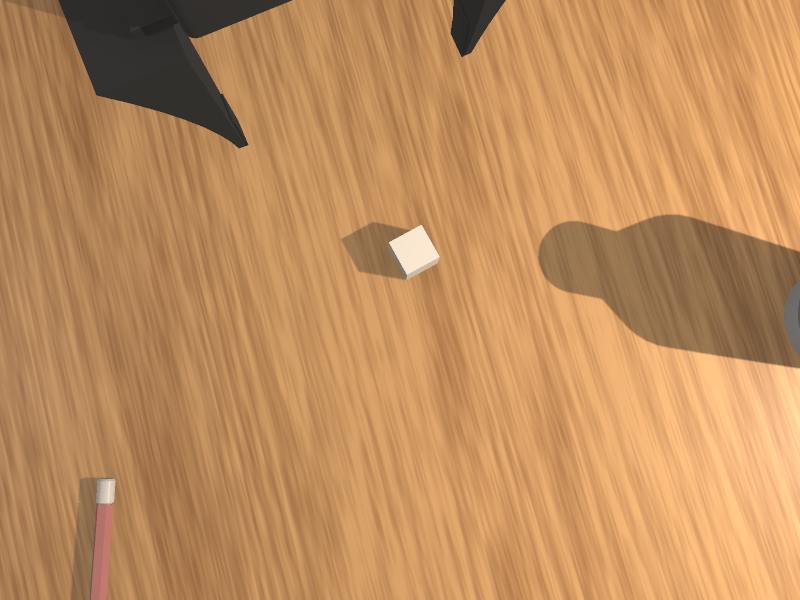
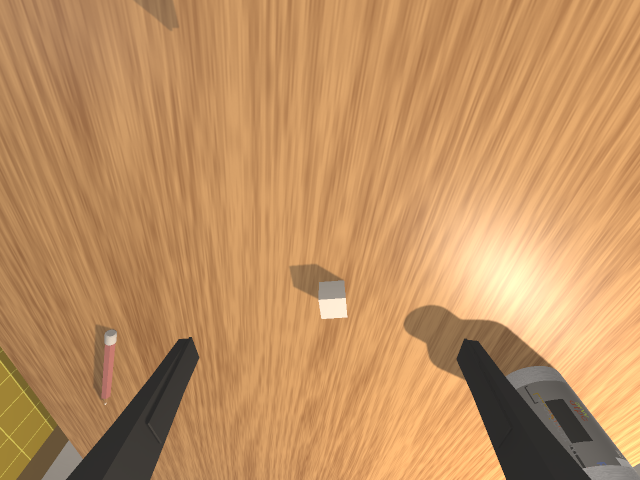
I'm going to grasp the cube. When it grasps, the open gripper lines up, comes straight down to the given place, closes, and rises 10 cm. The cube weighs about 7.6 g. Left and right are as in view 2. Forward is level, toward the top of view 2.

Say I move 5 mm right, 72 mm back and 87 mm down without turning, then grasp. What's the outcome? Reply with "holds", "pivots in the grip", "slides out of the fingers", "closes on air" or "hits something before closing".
holds

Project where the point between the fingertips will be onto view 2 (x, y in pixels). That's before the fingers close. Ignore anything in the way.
(331, 313)

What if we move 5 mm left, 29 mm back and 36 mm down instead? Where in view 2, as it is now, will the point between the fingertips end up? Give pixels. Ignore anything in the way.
(317, 326)

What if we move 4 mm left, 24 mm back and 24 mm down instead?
(317, 338)

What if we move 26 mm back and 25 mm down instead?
(325, 339)

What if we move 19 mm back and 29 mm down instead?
(325, 323)

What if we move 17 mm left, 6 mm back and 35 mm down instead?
(293, 296)

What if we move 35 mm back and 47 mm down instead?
(325, 319)

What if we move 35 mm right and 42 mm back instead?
(401, 408)

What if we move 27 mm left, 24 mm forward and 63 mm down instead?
(276, 218)
